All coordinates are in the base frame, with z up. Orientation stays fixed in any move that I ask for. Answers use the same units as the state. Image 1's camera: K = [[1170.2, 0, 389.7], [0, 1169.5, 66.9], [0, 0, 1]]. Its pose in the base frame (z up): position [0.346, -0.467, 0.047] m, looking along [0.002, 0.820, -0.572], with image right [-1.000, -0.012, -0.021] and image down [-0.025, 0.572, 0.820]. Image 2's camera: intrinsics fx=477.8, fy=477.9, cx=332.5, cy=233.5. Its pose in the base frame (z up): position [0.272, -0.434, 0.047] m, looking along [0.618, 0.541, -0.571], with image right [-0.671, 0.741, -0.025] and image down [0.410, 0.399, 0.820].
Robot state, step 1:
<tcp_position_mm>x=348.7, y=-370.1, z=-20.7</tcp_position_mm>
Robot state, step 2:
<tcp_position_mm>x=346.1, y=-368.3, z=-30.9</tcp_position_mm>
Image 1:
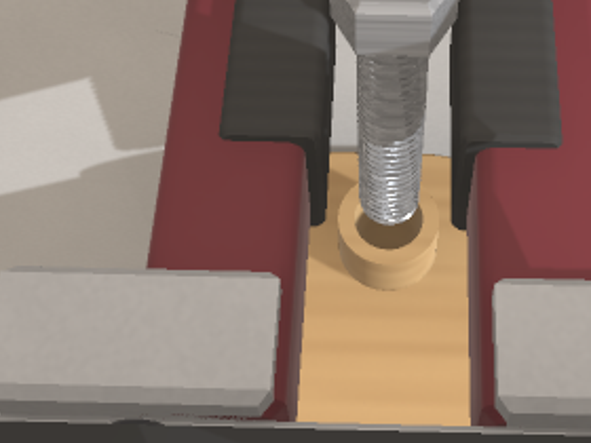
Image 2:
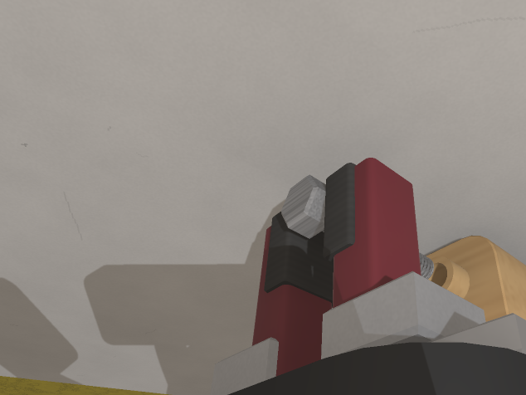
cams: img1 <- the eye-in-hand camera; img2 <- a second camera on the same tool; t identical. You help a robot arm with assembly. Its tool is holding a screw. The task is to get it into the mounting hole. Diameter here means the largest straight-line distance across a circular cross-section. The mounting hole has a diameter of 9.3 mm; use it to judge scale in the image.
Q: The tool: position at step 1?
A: x=348.7, y=-370.1, z=-20.7
